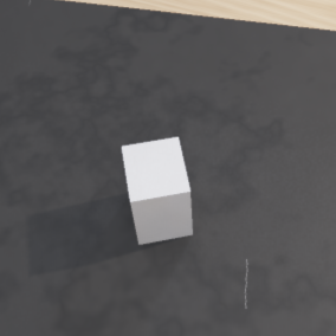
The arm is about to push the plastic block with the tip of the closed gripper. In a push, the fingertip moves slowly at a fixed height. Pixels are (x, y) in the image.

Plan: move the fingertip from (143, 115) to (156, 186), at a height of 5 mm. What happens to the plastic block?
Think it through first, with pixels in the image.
In the image, it goes mostly down.
The center of mass is at (158, 191). Projected to the push's height, it's at (160, 207).
The push's line passes through the center of mass.
Pushing down, through the center of mass, slides it with almost no turn.
Answer: It slides along with almost no turn.
